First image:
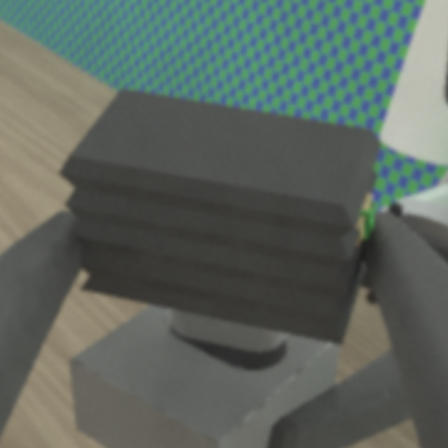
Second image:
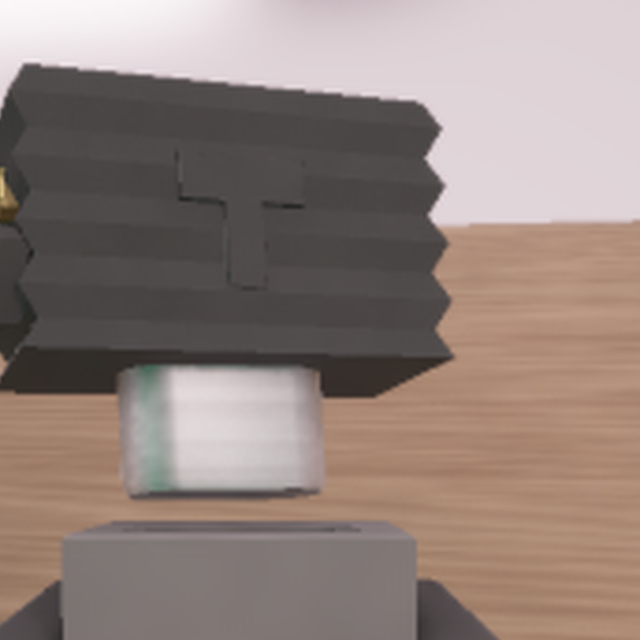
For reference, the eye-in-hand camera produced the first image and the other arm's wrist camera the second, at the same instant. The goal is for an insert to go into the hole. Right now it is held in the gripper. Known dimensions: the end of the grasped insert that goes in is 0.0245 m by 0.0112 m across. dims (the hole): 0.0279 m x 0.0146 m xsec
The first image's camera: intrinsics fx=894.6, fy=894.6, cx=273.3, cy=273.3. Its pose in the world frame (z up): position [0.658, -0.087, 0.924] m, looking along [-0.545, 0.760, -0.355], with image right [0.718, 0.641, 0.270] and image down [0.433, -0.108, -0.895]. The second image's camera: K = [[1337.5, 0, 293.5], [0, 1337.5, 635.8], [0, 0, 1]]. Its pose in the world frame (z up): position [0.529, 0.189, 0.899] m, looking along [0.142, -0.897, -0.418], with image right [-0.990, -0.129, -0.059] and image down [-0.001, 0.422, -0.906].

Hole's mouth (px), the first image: (225, 334)
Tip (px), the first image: (228, 325)
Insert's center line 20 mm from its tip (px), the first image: (226, 250)
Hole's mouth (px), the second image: (242, 528)
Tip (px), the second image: (226, 494)
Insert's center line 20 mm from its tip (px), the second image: (216, 325)
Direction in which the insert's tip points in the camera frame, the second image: [0.06, 1.00, -0.01]
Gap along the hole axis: 4 mm
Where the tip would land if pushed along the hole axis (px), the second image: (226, 528)
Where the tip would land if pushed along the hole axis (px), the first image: (228, 341)

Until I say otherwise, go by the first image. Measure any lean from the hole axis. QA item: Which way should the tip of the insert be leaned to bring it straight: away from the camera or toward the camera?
The tip should be leaned 8° toward the camera.

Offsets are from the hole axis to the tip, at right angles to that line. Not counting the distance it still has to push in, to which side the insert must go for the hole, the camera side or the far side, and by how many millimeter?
To the far side, 2 mm.

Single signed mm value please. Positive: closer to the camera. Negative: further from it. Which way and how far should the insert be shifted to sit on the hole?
-2

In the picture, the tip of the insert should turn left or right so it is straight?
left

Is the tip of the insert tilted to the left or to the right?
The tip is tilted to the right.

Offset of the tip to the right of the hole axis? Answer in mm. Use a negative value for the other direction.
1

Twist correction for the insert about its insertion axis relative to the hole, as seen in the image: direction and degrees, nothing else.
clockwise 21°

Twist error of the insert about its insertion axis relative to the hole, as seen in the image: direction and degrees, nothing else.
counterclockwise 21°

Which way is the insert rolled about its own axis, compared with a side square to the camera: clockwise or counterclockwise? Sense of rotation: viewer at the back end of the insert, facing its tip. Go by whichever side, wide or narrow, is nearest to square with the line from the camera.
Clockwise

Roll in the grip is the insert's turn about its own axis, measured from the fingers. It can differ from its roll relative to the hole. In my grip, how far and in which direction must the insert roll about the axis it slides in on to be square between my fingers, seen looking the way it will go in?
16° counterclockwise
